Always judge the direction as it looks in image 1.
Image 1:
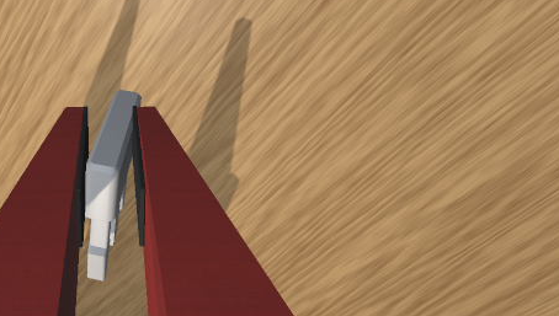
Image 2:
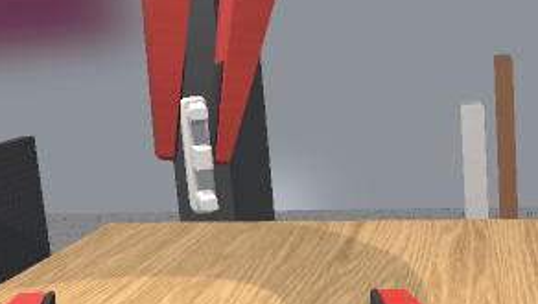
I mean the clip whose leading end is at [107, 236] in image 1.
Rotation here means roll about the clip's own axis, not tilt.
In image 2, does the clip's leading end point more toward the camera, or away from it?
toward

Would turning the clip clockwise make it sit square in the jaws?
no

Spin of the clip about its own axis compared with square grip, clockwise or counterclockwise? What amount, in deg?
clockwise, 11.8°
